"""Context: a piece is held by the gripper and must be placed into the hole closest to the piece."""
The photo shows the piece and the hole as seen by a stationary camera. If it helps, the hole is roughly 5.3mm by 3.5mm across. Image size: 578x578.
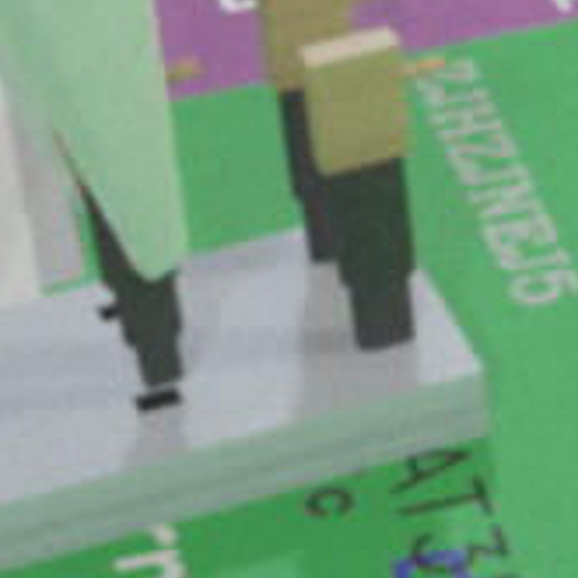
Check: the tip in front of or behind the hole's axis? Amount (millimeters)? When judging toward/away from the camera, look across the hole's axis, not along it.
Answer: 1.9 mm behind
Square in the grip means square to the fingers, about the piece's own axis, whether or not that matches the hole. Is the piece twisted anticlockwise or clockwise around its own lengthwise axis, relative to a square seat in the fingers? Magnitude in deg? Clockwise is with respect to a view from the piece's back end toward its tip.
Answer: Unclear from this view: probably between 16° clockwise and 18° anticlockwise. I'd look again from closer, or from another side.
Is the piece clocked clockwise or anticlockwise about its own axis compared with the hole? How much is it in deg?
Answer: Unclear from this view: somewhere between 27° clockwise and 7° anticlockwise. I'd look again from closer, or from another side.
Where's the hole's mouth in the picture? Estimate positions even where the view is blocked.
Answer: [158, 399]
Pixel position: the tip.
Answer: [162, 377]
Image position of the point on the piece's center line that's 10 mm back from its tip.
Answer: [149, 313]
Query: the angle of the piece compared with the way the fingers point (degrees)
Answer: 12
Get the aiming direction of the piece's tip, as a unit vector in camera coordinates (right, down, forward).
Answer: [0.12, 0.74, 0.66]
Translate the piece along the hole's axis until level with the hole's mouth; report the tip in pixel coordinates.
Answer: [164, 388]
